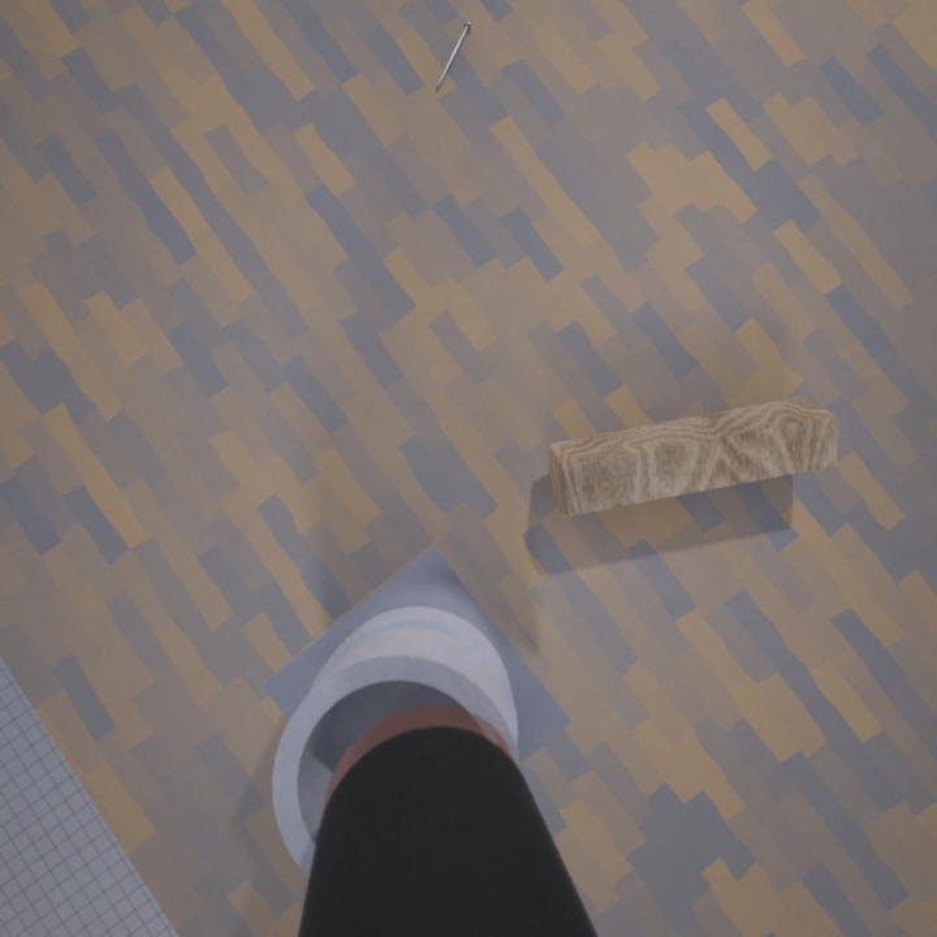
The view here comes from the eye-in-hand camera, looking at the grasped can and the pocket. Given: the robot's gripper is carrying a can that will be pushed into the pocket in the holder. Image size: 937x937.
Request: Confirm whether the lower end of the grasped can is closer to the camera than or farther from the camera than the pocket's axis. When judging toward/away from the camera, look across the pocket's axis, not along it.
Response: Closer
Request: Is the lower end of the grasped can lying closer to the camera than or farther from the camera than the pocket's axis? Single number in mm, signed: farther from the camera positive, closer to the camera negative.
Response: -4.2
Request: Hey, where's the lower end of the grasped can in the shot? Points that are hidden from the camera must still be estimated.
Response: x=425, y=799
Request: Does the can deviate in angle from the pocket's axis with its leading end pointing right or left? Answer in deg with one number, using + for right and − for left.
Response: -9.9
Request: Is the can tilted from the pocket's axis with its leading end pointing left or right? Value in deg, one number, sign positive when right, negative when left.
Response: -9.9
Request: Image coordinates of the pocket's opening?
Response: x=396, y=782
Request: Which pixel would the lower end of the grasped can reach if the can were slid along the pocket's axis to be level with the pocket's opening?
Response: x=429, y=771
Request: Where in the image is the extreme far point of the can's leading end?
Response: x=407, y=890
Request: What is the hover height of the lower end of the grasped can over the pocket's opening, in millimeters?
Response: 11.0 mm
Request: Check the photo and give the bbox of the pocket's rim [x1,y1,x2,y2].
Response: [297, 680, 496, 888]
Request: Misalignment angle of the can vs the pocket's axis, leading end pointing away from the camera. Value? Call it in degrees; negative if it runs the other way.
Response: -0.3
